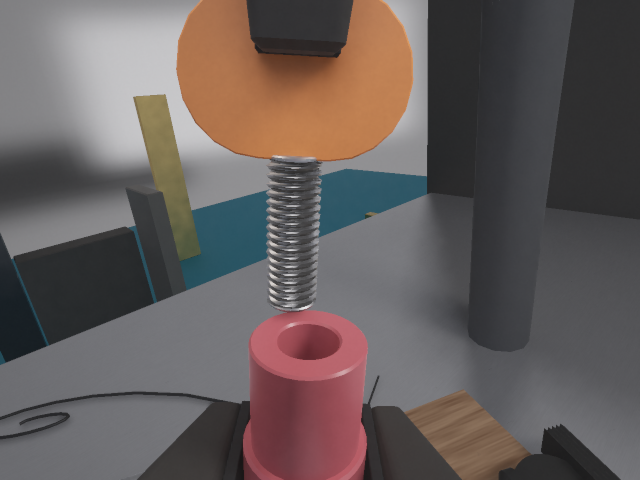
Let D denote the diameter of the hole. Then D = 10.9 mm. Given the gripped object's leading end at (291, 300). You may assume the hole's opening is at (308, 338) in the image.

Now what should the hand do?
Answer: Move the gripped object 3.3 mm to the right and 10.6 mm toward the viewer. Then slide it straight in.
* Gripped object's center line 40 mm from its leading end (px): (296, 82)
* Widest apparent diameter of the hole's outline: 63 px
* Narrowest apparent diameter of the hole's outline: 36 px
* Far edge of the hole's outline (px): (308, 322)
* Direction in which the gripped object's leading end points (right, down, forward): [-0.05, 0.94, 0.34]
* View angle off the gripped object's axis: 61 degrees
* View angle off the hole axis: 56 degrees
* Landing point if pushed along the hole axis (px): (291, 308)
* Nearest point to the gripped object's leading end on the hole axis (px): (308, 330)
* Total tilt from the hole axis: 1 degree
